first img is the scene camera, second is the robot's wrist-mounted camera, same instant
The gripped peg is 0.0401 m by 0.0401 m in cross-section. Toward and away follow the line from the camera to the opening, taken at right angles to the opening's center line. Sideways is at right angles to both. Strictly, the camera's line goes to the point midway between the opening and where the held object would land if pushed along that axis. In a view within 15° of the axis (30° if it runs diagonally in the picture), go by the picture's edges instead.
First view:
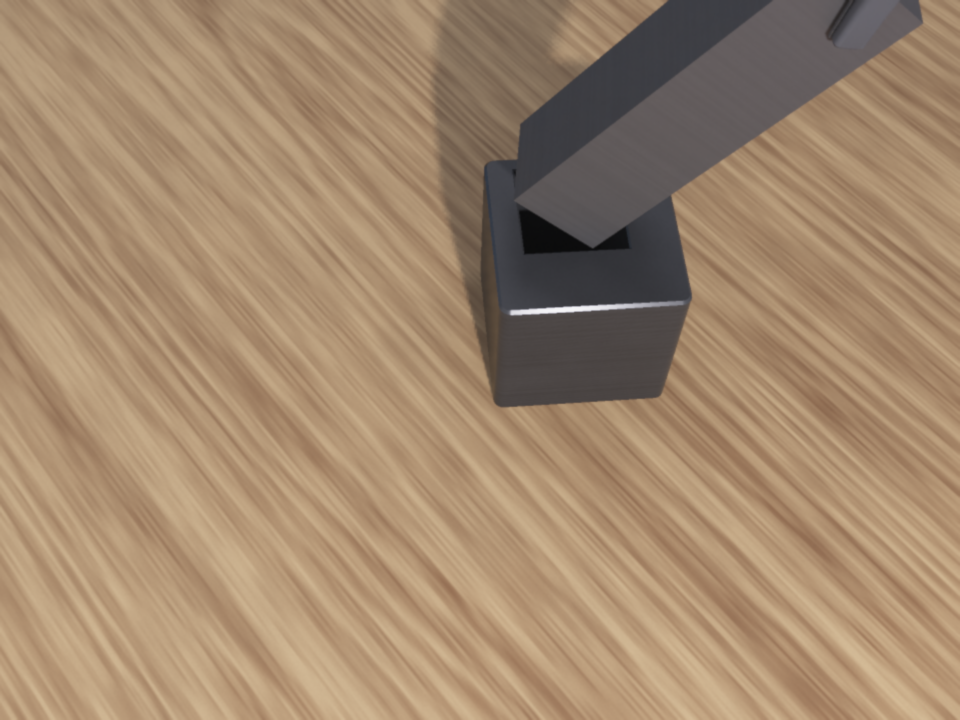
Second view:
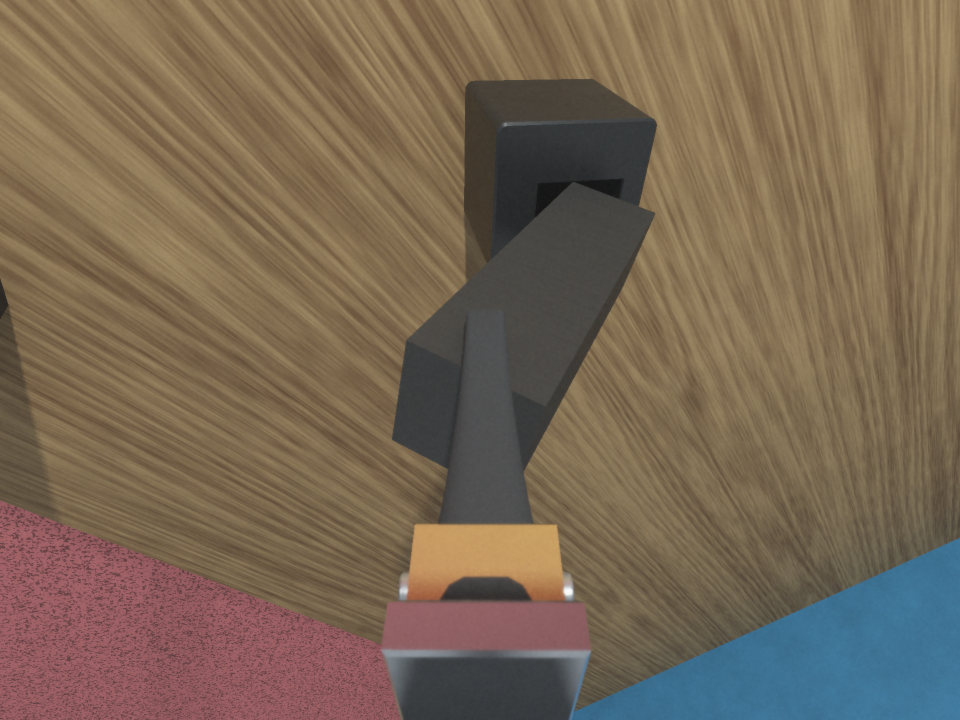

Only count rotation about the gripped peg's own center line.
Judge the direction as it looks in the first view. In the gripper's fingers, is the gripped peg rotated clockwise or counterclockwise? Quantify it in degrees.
clockwise, 11 deg

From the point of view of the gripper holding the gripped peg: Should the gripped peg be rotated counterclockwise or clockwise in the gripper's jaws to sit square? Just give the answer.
counterclockwise

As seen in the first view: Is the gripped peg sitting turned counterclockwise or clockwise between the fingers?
clockwise

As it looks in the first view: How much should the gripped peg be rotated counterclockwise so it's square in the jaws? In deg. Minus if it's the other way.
11
